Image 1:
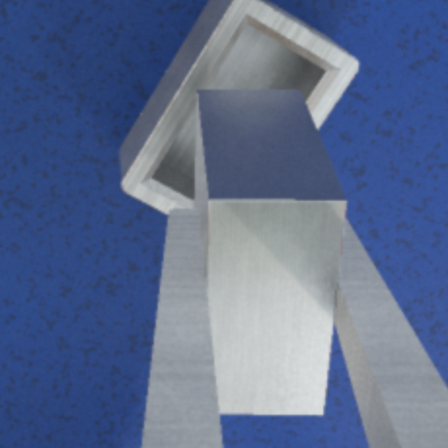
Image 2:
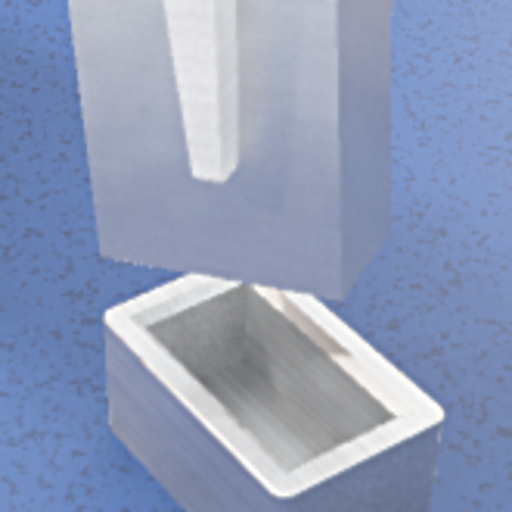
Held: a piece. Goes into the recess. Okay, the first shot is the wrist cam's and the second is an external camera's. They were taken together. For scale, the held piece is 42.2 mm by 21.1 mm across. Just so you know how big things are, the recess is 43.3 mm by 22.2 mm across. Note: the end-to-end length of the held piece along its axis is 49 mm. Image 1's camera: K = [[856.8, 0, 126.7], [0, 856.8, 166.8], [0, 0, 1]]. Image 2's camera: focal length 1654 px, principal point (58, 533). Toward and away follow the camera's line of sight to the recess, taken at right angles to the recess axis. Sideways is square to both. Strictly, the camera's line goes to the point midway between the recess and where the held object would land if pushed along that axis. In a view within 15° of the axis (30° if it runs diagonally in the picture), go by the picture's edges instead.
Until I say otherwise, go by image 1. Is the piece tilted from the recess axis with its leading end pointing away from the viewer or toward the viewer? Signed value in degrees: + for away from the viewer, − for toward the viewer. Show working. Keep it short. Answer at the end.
If it were straight, the piece would be seen about 22° from end-on
It's seen about 27° from end-on
Its rear end leans 27 - 22 = 5° away from the viewer, so its leading end points toward the viewer
Answer: -5
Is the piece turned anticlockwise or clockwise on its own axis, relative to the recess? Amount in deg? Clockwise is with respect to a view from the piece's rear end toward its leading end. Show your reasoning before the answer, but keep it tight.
Across its leading end, its midline runs from (194, 181) to (293, 181)
Matched to the recess, that would run from (202, 158) to (284, 204)
So it's rolled about 31° anticlockwise
Answer: 31 degrees anticlockwise
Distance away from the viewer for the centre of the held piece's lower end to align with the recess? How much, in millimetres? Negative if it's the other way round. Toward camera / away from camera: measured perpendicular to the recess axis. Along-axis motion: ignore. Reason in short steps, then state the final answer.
Image 1: leading end at (243, 181), recess at (238, 127)
Image 2: leading end at (244, 245), recess at (266, 361)
Let g be the gap along the axis, d the offset away from image 1's camera, and s the offset to the right in image 1
s ≈ -4.1 mm
In image 1 it looks 10.8 mm out along the axis: 0.33 g + 0.94 d + 0.03 s = 10.8
In image 2 it looks 18.7 mm out along the axis: 0.75 g - 0.04 d - 0.66 s = 18.7
Solving: g = 21.5 mm, d = 4.1 mm
Answer: -4.1
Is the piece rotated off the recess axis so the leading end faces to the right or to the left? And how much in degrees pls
6 degrees right
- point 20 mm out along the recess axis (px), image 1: (252, 154)
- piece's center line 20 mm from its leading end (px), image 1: (252, 227)
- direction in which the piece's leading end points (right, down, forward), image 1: [0.03, -0.43, 0.90]
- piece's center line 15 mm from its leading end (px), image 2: (239, 162)
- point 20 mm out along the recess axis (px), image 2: (270, 268)
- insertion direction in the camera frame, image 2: [0.06, 0.68, 0.73]
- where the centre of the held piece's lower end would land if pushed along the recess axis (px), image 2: (241, 346)
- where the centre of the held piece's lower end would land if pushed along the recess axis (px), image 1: (229, 150)
